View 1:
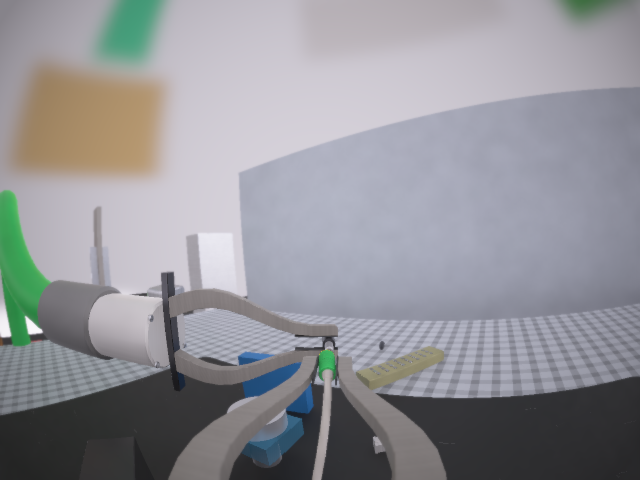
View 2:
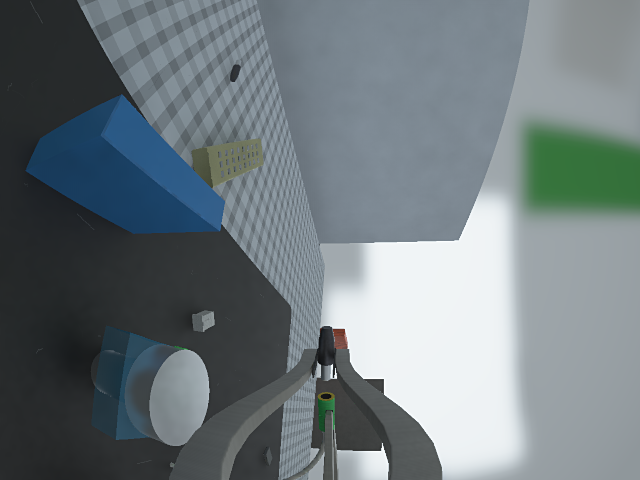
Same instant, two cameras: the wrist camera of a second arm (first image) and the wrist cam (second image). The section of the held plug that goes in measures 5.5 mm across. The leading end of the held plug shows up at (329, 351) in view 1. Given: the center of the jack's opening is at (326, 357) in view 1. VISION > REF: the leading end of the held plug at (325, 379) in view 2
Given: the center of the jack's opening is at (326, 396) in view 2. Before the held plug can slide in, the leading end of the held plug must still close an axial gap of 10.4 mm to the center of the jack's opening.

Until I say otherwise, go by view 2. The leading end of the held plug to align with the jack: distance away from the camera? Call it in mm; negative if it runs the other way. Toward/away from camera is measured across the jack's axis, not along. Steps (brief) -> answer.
View 2: tip at (325, 379), jack at (326, 396)
View 1: tip at (329, 351), jack at (326, 357)
Let g be the gap along the axis, d the offset away from view 2's camera, and s the offset to the right in view 2
s ≈ -0.1 mm
In view 2 it looks 9.8 mm out along the axis: 0.85 g + 0.53 d = 9.8
In view 1 it looks 1.9 mm across the axis (right is positive): 0.99 d + 0.12 s = 1.9
Solving: g = 10.3 mm, d = 1.9 mm
Final answer: -1.9
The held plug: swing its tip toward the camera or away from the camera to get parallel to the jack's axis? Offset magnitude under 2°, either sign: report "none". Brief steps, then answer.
If it were straight, the held plug would be seen about 61° from end-on
It's seen about 61° from end-on
Its rear end leans 61 - 61 = 0°
Final answer: none
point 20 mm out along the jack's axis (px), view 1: (325, 345)
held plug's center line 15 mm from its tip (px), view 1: (328, 342)
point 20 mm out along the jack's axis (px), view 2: (325, 366)
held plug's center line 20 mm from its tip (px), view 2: (326, 347)
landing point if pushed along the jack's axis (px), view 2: (325, 394)
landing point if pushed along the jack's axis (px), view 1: (329, 357)
